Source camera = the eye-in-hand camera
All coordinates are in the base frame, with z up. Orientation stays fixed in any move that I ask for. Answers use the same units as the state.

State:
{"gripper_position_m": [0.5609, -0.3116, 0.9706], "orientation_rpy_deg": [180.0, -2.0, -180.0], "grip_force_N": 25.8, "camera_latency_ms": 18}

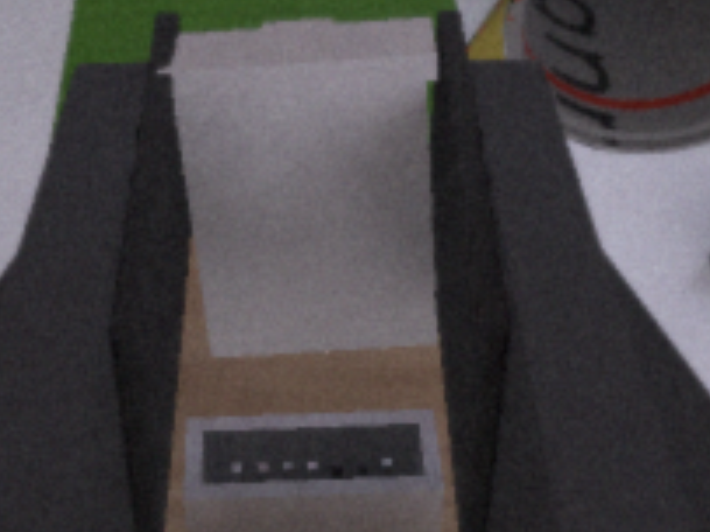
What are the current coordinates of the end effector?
[0.5609, -0.3116, 0.9706]
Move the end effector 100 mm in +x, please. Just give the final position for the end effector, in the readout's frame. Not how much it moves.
[0.6609, -0.3116, 0.9706]
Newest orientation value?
[180.0, -2.0, -180.0]
